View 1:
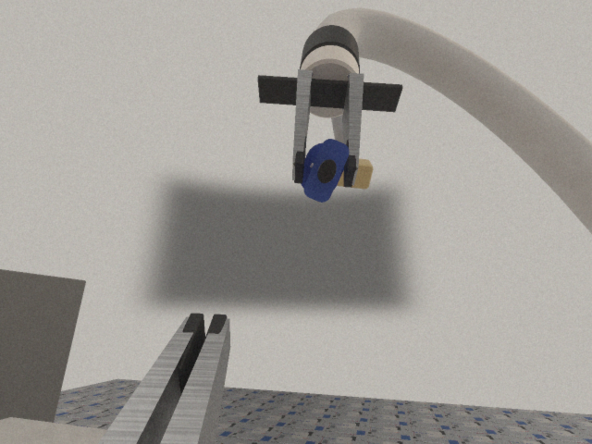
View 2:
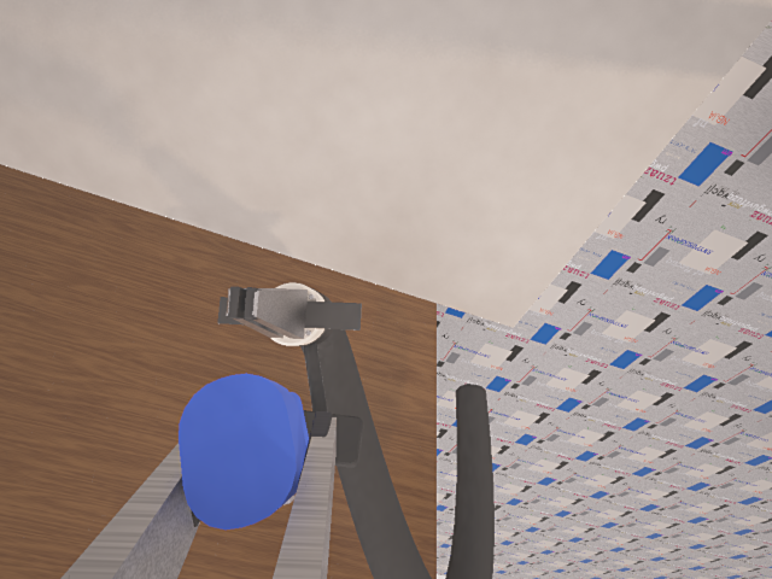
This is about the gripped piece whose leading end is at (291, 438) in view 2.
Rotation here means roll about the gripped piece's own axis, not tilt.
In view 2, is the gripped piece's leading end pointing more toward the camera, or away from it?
Away
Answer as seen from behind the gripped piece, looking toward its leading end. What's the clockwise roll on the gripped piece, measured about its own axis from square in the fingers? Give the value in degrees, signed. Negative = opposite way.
-18
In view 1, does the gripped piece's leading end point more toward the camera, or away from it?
Toward
